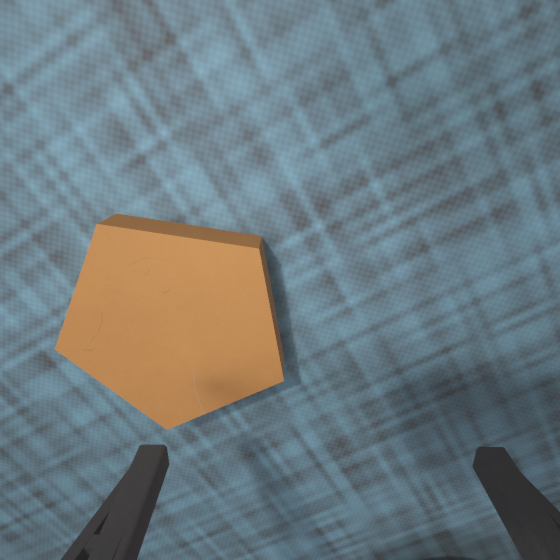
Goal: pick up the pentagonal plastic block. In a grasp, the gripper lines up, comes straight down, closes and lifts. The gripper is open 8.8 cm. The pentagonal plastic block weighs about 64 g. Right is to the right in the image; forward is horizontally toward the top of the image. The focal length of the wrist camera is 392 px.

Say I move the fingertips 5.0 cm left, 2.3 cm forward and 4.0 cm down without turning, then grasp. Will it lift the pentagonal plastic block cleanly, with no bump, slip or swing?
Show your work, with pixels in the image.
Open fingertips: [57, 319] and [298, 320]
Their height above the table: 1.0 cm
Way in: clear.
The fingers overlap it by 0.6 cm from their tips.
Width at the pads: 7.6 cm
Once gripped, the pads press on it about 20° from head-on.
Weight: about 64 g
Center of mass: [178, 322], 0.3 cm horizontally from the middle of where it's gripped
The pads can hold that.
Answer: Yes
